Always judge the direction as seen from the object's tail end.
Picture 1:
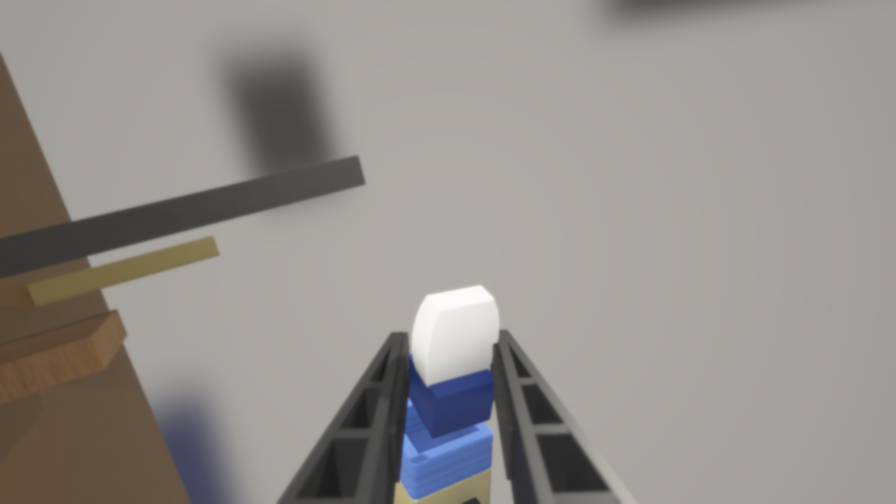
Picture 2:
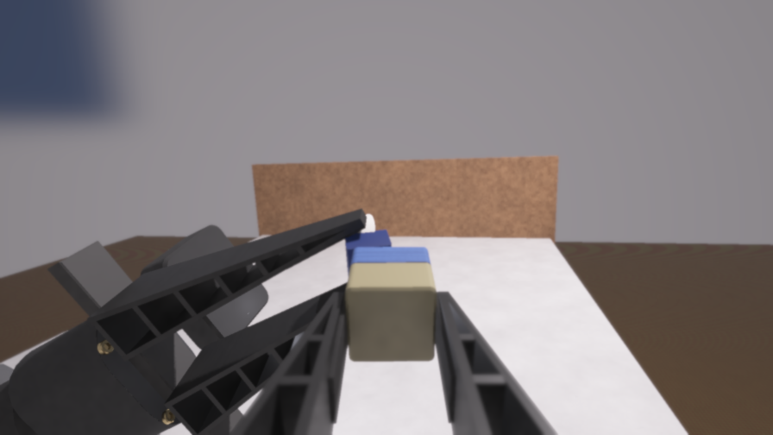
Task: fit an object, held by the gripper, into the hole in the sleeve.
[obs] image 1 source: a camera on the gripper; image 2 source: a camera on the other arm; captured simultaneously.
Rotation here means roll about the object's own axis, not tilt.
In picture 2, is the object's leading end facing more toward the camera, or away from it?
toward
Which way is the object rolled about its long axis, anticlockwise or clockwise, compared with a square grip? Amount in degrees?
anticlockwise, 26.4 deg
